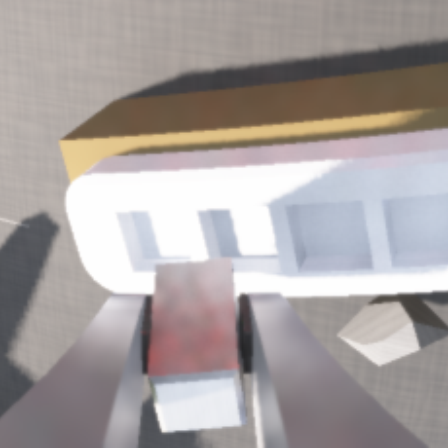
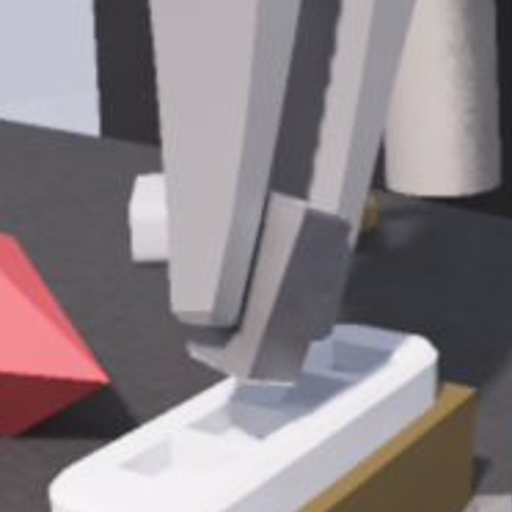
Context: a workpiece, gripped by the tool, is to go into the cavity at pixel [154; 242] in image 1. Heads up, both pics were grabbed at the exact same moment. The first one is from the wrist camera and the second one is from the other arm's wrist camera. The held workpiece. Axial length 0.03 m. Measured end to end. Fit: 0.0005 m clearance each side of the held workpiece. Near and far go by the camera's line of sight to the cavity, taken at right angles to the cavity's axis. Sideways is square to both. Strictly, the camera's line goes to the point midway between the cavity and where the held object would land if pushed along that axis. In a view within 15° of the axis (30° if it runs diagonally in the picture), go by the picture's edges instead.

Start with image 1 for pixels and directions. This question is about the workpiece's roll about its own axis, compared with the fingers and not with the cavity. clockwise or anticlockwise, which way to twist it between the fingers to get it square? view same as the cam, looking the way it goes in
clockwise
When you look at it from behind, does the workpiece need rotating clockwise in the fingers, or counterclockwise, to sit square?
clockwise
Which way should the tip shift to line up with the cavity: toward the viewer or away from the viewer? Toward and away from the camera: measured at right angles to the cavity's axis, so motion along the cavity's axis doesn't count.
away
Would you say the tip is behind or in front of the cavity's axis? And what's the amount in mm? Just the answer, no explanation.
in front, 7.7 mm
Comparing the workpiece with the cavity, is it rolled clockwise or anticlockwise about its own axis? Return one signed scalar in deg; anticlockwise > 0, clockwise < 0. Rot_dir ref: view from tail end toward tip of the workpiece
-7.1
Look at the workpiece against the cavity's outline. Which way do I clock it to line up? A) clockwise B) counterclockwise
B
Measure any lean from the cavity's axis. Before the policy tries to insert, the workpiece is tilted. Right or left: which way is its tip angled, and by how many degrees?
Left, 21.7 degrees
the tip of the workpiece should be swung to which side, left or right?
right
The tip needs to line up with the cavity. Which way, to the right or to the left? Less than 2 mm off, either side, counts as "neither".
left
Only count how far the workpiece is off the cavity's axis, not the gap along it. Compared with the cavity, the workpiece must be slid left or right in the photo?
Left
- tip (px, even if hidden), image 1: [198, 285]
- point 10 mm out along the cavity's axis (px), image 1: [133, 266]
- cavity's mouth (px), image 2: [179, 460]
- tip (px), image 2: [240, 371]
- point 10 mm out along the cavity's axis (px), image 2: [176, 405]
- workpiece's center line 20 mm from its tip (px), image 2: [278, 260]
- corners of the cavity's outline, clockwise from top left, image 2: [115, 466], [170, 434], [241, 454], [188, 489]
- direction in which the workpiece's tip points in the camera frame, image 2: [-0.31, 0.93, 0.17]
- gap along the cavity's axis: 11.9 mm
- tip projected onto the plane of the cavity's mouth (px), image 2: [241, 434]
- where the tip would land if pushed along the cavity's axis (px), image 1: [219, 254]
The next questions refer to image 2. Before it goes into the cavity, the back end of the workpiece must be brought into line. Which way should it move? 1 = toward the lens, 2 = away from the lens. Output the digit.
1
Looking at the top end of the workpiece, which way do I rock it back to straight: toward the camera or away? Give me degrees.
Toward the camera, 9.5°
